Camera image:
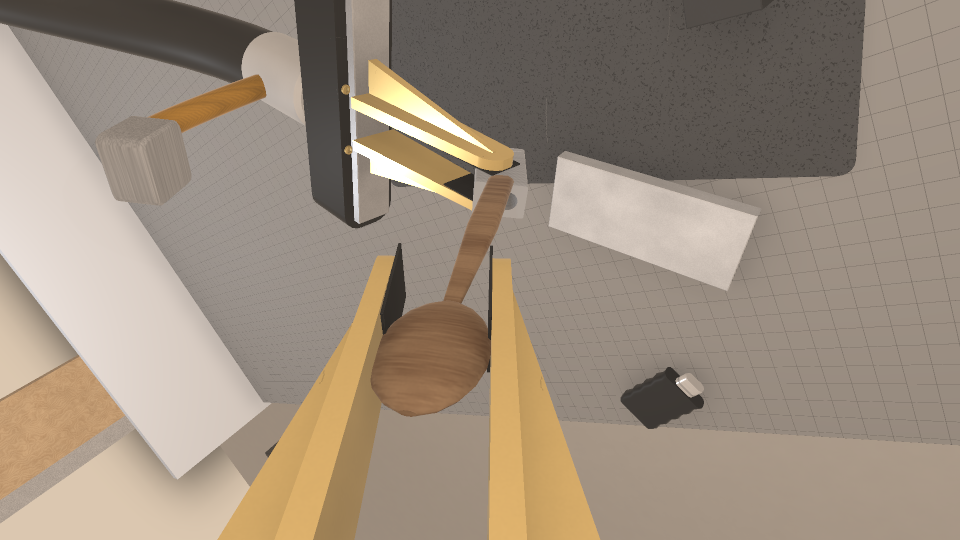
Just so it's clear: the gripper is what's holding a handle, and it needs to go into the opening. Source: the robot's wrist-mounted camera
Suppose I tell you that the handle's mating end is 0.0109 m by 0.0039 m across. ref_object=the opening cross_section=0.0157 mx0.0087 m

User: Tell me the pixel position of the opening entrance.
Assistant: (499, 200)

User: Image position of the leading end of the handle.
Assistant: (502, 177)

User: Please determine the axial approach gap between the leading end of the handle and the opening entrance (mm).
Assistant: 2

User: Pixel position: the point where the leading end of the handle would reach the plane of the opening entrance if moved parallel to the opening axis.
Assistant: (502, 175)

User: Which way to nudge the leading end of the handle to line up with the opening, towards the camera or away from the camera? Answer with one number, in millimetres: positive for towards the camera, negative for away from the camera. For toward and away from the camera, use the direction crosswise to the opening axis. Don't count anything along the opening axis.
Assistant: -12

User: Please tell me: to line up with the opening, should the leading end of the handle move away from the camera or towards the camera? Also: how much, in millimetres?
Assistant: 12 mm away

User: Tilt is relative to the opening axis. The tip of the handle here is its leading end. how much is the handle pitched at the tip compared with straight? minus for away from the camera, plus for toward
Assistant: -6.3°

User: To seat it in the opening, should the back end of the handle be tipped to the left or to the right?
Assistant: right
